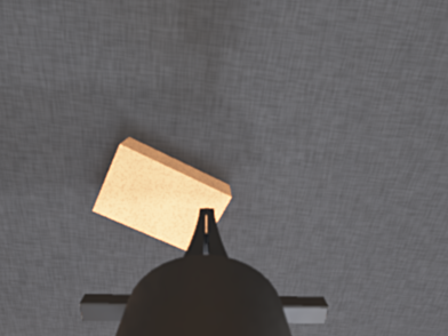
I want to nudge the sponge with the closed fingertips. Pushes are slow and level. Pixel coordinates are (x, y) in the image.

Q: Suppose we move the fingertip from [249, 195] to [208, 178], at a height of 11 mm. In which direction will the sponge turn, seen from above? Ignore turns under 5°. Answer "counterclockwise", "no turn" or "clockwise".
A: counterclockwise
